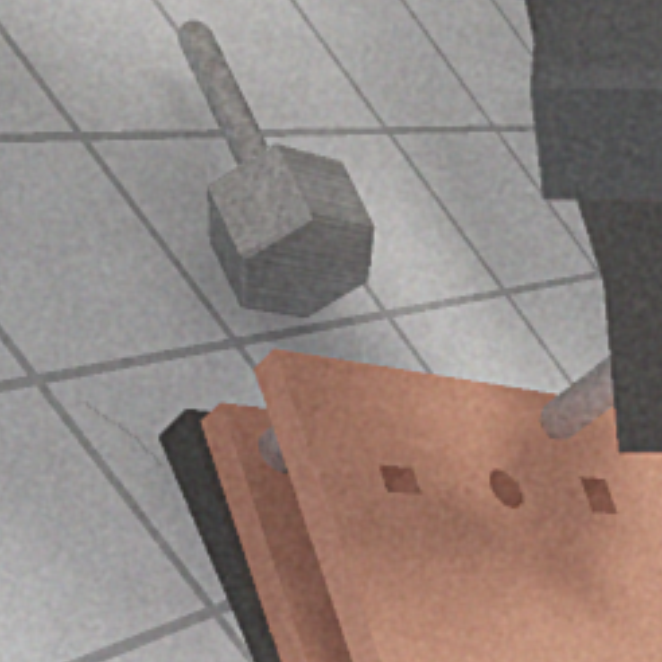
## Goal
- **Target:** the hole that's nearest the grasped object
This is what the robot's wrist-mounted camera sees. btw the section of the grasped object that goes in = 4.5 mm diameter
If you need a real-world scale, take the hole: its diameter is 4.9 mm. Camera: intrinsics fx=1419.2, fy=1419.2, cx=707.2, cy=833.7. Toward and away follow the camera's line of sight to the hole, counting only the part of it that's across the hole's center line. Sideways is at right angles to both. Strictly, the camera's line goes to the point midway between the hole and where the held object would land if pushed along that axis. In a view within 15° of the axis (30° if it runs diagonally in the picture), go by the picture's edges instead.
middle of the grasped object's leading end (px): (547, 429)
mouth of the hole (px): (507, 488)
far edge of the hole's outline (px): (517, 480)
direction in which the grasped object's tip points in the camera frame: [-0.72, 0.32, 0.61]
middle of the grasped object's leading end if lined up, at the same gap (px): (552, 454)
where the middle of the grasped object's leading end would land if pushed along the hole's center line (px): (502, 463)
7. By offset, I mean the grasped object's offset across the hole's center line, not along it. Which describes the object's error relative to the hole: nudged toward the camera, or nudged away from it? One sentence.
It's nudged away from the camera.
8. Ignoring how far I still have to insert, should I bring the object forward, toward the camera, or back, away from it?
I should bring it forward.
